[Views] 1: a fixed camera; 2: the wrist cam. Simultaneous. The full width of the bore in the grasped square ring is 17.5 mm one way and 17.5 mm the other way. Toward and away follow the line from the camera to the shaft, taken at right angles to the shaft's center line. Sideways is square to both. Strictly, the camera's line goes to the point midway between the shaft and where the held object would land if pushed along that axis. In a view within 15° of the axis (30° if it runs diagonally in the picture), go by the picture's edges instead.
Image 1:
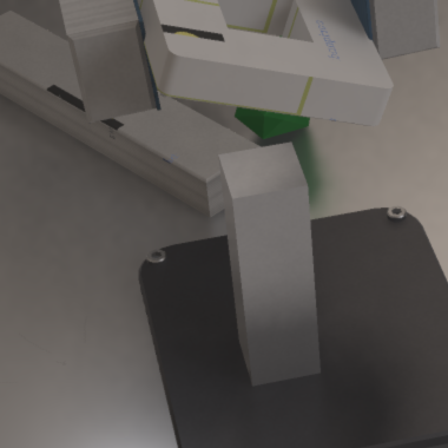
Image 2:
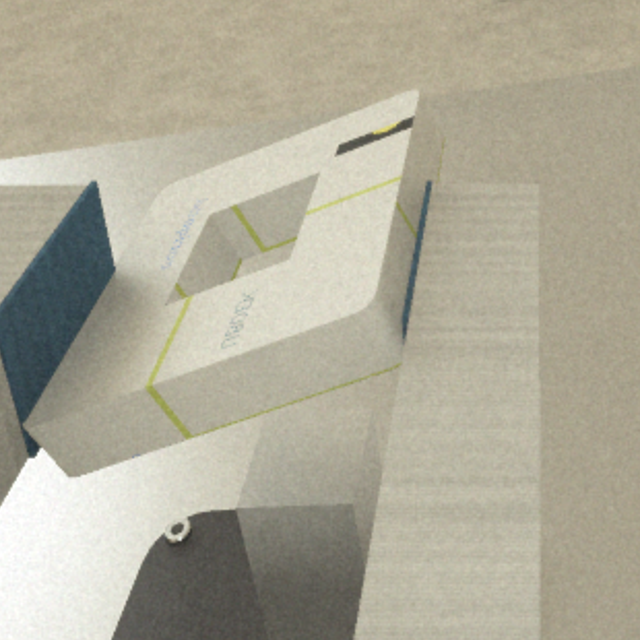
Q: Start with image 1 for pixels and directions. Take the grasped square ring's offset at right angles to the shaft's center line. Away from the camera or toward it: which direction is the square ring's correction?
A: Away from the camera.
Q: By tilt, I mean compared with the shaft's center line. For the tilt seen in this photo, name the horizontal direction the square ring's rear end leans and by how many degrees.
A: Right, 20°
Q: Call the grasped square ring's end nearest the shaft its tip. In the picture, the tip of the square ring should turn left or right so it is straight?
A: right
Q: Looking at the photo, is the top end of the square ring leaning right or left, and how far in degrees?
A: Right, 20°
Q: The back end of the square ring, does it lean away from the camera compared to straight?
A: Yes
